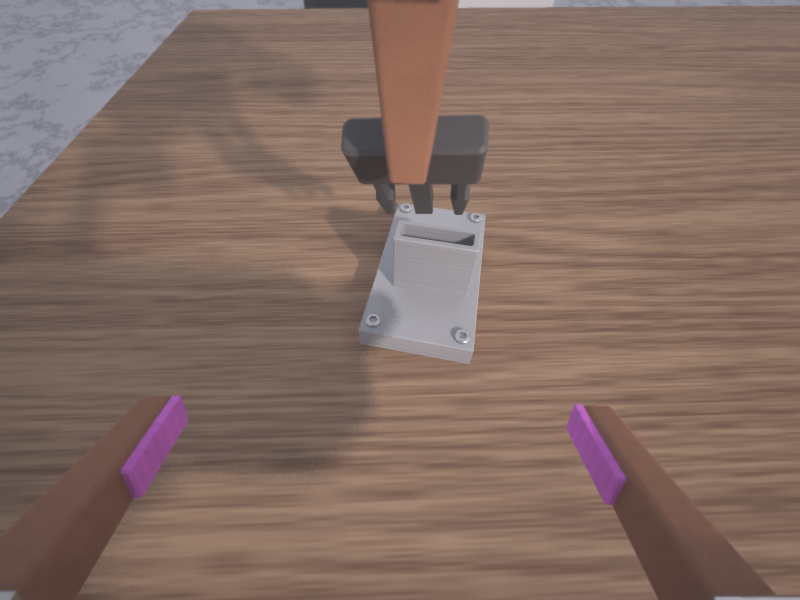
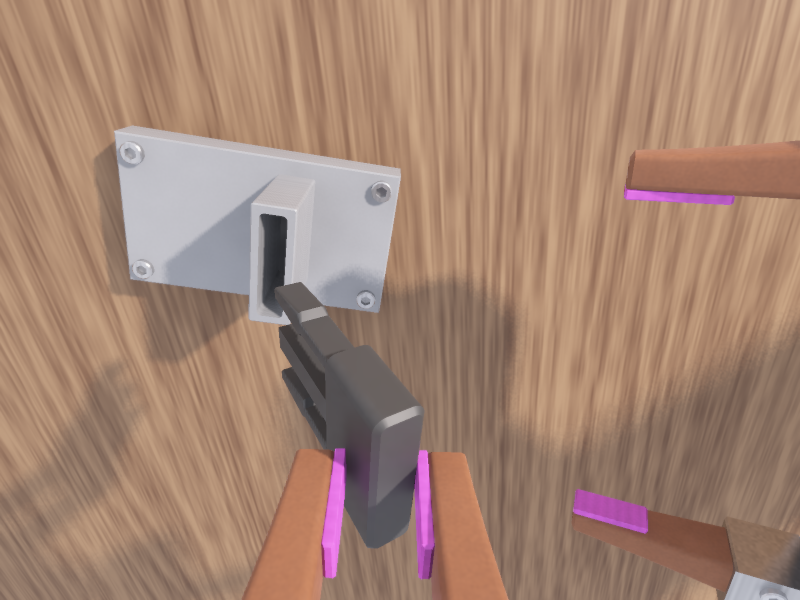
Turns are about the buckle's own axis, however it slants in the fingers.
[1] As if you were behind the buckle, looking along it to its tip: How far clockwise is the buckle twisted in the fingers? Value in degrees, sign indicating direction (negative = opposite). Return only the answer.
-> +2
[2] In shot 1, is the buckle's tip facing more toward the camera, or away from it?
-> away
